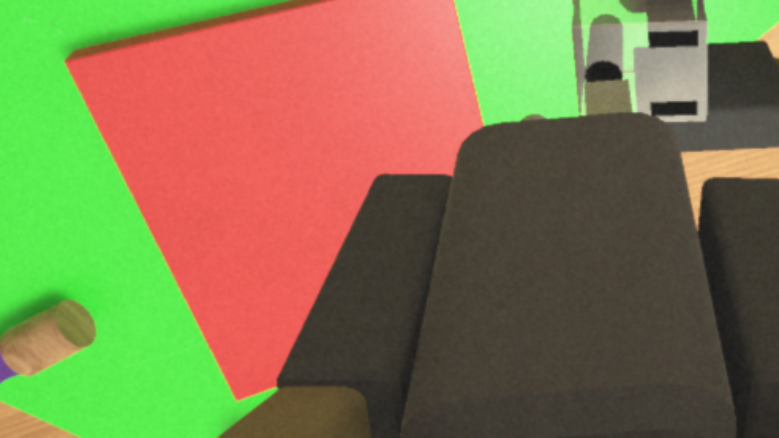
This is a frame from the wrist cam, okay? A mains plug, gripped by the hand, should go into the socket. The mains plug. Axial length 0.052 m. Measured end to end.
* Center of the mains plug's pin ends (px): [574, 120]
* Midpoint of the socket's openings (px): [640, 75]
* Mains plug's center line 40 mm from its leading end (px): [578, 387]
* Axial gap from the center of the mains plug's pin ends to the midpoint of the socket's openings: 9 mm
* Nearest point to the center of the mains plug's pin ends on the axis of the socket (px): [642, 107]
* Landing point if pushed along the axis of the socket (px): [578, 88]
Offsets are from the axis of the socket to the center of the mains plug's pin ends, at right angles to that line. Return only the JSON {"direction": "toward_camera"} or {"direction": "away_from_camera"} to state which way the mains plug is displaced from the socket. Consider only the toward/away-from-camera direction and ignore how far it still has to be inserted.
{"direction": "away_from_camera"}
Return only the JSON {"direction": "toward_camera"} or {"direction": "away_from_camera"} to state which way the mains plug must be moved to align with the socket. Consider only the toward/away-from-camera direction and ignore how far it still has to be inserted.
{"direction": "toward_camera"}
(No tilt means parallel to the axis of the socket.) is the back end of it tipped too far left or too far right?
right
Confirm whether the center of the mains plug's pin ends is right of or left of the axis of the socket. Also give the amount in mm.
Left, 10 mm
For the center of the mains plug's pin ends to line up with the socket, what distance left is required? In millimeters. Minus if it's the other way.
-10
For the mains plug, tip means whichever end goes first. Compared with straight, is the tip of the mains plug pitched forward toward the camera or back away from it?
The tip is pitched forward toward the camera.
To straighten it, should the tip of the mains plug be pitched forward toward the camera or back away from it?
The tip should be pitched back away from the camera.
